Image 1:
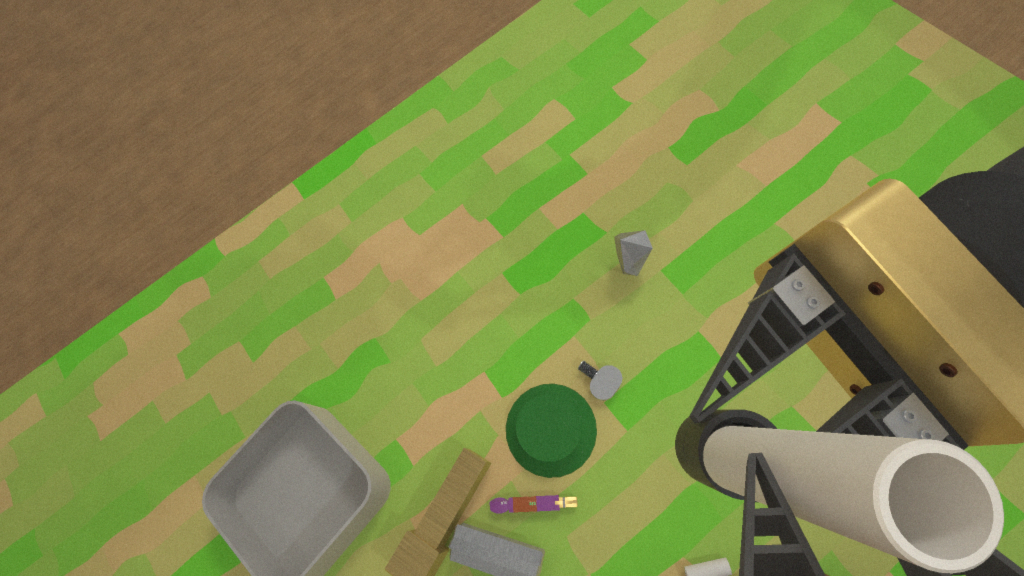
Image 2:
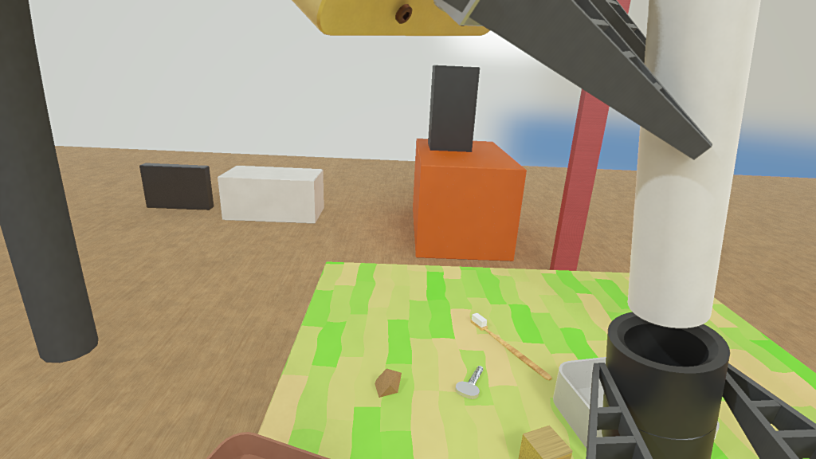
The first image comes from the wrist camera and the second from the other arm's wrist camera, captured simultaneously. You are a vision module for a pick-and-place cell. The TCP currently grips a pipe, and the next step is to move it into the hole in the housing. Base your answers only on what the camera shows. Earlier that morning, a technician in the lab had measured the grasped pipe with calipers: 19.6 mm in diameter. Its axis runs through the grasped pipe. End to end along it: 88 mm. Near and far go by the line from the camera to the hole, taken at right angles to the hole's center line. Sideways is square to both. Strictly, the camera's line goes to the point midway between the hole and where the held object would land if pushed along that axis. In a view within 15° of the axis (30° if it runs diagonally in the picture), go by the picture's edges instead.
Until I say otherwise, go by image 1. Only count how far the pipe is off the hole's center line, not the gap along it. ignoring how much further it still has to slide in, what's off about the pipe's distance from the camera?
it's too close
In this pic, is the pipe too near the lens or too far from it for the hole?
Too near
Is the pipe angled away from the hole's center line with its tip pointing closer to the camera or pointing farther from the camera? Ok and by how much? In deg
closer, 2°
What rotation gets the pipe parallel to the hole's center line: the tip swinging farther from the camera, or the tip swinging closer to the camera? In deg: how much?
farther, 2°
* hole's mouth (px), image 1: (742, 454)
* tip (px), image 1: (735, 458)
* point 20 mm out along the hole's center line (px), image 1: (766, 459)
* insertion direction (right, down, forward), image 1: [0.08, 0.22, 0.97]
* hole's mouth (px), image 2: (665, 338)
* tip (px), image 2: (667, 306)
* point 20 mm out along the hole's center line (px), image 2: (673, 271)
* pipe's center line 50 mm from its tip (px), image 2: (688, 121)
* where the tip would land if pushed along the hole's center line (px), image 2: (665, 328)
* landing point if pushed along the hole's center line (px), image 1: (728, 456)
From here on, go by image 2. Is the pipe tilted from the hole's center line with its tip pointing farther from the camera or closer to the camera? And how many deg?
farther, 2°
